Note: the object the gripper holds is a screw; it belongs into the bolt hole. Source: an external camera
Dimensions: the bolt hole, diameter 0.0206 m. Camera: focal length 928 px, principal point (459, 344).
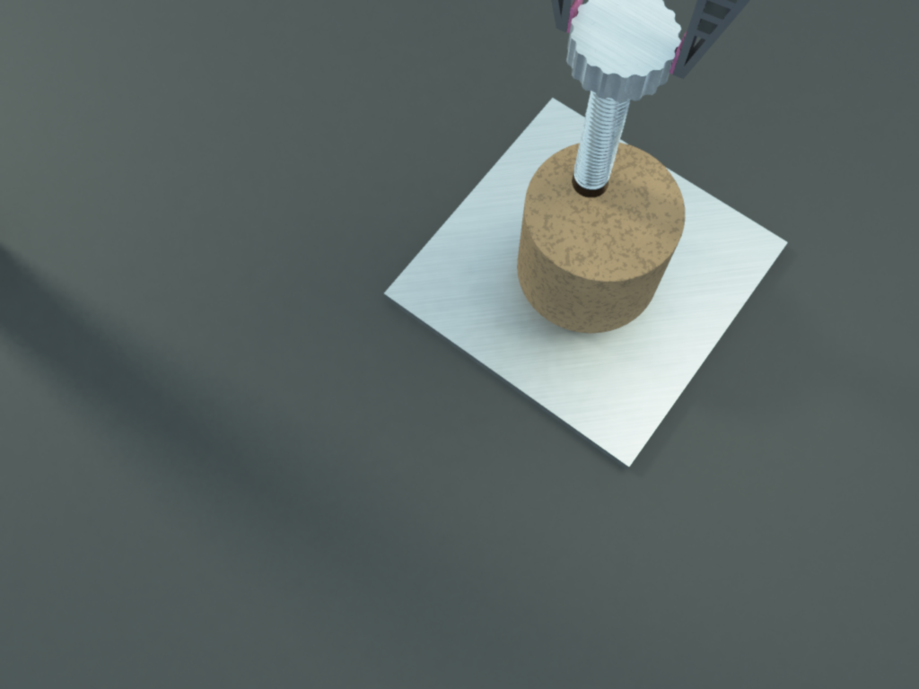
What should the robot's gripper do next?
It's lined up and straight, so slide it straight in.

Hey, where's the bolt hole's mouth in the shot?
(590, 181)

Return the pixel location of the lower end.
(591, 174)

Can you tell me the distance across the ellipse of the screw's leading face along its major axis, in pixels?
33 px

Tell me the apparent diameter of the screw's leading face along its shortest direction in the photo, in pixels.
28 px

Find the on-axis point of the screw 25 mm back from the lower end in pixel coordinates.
(597, 149)

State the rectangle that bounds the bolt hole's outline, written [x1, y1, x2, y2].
[571, 166, 608, 197]

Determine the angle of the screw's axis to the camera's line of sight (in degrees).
32°

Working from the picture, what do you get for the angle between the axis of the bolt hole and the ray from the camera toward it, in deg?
32°

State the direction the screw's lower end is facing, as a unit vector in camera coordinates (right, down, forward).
[0.00, 0.36, 0.93]

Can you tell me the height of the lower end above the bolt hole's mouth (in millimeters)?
7.5 mm

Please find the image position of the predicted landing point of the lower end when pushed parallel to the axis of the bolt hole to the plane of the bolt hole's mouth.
(589, 181)

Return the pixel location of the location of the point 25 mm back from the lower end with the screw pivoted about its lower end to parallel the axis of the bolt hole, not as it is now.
(597, 149)
